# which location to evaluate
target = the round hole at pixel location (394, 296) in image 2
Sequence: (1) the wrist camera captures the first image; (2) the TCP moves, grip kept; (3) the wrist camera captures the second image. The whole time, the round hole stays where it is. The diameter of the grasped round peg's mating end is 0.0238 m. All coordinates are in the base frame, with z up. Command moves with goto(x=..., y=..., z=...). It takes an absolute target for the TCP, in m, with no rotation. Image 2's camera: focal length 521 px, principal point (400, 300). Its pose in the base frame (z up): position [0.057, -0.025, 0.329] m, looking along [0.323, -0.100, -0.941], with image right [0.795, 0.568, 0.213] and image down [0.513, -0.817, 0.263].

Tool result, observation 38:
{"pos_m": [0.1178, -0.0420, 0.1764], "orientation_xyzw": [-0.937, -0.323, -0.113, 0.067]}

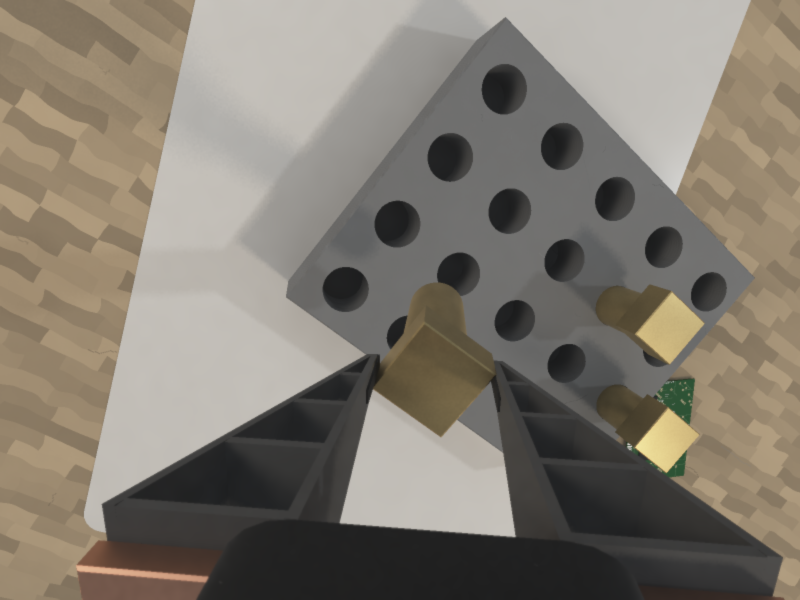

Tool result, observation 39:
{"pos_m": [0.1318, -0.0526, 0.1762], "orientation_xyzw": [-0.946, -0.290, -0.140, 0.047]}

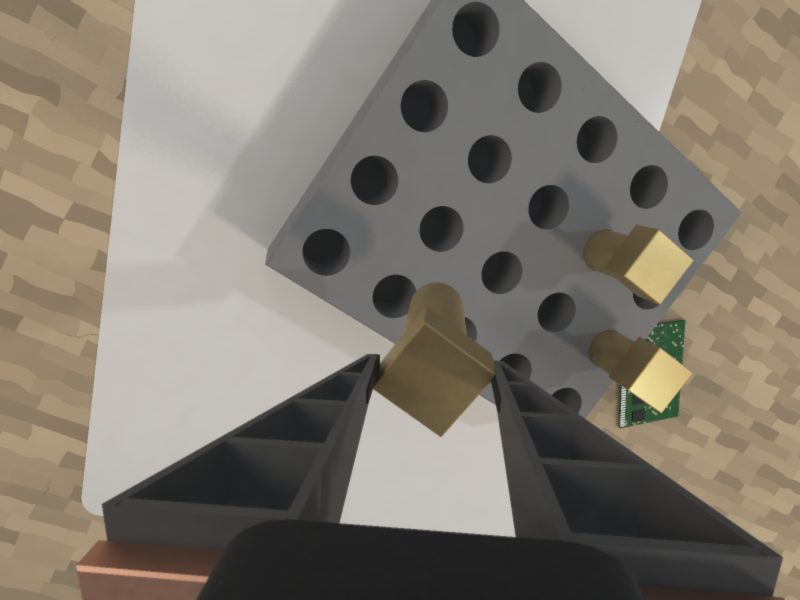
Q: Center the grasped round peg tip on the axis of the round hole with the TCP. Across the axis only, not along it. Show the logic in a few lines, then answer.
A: Now at [0.1318, -0.0526, 0.1762]
Move by [-0.0034, -0.0113, 0.0000]
x: 0.1318 - 0.0034 = 0.1284
y: -0.0526 - 0.0113 = -0.0639
z: 0.1762 + 0.0000 = 0.1762
Answer: goto(x=0.1284, y=-0.0639, z=0.1762)
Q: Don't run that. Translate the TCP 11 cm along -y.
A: goto(x=0.1318, y=-0.1626, z=0.1762)
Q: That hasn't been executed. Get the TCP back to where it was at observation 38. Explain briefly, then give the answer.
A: Now at [0.1318, -0.0526, 0.1762]
Move by [-0.0140, 0.0106, 0.0002]
x: 0.1318 - 0.0140 = 0.1178
y: -0.0526 + 0.0106 = -0.0420
z: 0.1762 + 0.0002 = 0.1764
Answer: goto(x=0.1178, y=-0.0420, z=0.1764)
